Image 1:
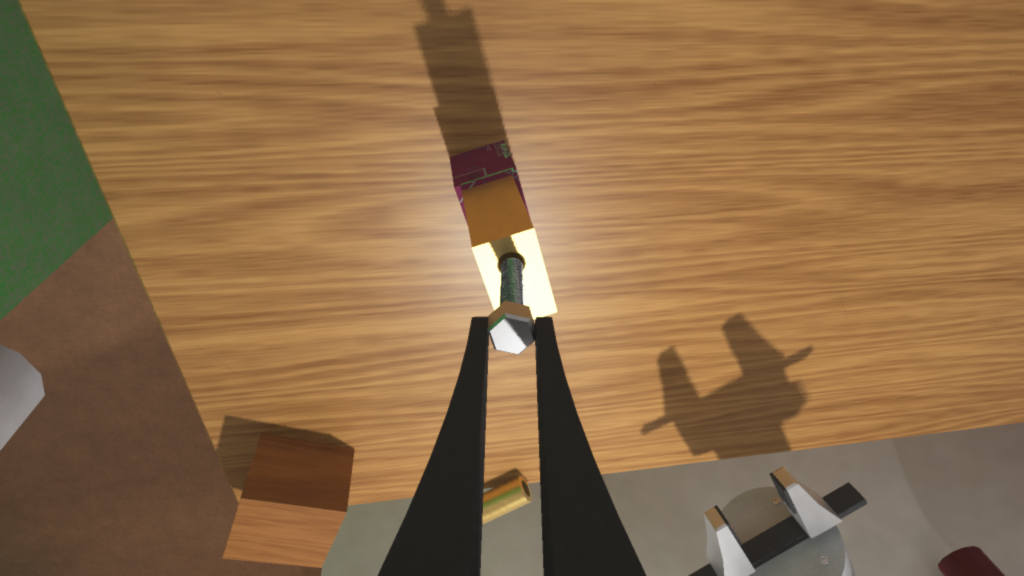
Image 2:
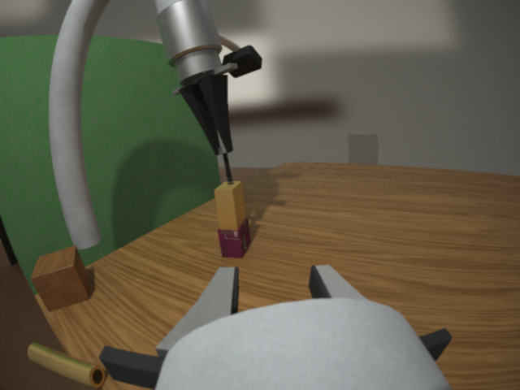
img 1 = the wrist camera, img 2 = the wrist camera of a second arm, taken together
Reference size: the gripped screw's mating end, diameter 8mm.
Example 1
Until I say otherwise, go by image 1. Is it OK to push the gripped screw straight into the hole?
Not yet. Tilt the gripped screw's tail end 7° right and 7° away from the camera, pivoting on its tip. Then guide it straight in.
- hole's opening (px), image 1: [511, 264]
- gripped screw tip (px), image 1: [512, 267]
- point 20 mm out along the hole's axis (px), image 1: [520, 295]
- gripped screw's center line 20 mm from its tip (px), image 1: [512, 294]
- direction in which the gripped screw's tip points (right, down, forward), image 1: [0.00, -0.47, 0.88]
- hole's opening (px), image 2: [230, 183]
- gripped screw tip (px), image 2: [230, 182]
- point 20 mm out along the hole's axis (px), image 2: [228, 167]
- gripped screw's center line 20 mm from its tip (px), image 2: [227, 166]
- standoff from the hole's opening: 2.0 mm
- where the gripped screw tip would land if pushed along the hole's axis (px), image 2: [230, 183]
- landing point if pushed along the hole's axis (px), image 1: [511, 264]
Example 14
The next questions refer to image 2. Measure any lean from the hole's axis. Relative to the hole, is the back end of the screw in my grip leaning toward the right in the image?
No
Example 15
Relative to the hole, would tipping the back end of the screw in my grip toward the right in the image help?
Yes
